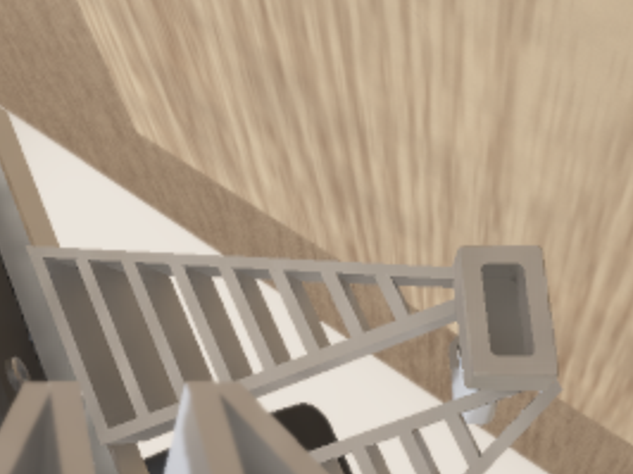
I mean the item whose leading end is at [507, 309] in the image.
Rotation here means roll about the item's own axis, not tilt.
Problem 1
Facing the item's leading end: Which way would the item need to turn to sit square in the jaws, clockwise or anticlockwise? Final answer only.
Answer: anticlockwise
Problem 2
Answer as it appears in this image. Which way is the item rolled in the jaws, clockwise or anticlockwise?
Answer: clockwise
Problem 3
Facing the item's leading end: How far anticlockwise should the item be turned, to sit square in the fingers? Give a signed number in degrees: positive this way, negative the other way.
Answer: +22
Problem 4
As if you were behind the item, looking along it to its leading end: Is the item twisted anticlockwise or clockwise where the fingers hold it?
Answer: anticlockwise
